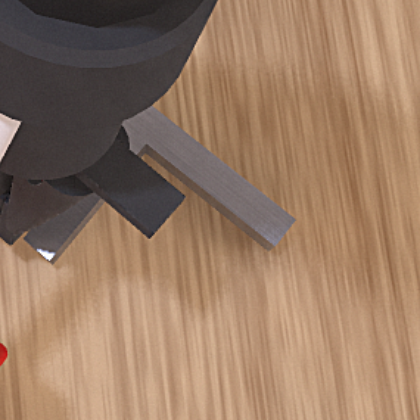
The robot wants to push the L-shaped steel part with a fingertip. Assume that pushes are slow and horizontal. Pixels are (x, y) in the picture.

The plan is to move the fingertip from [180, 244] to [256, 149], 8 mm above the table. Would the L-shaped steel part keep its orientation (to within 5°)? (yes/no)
no
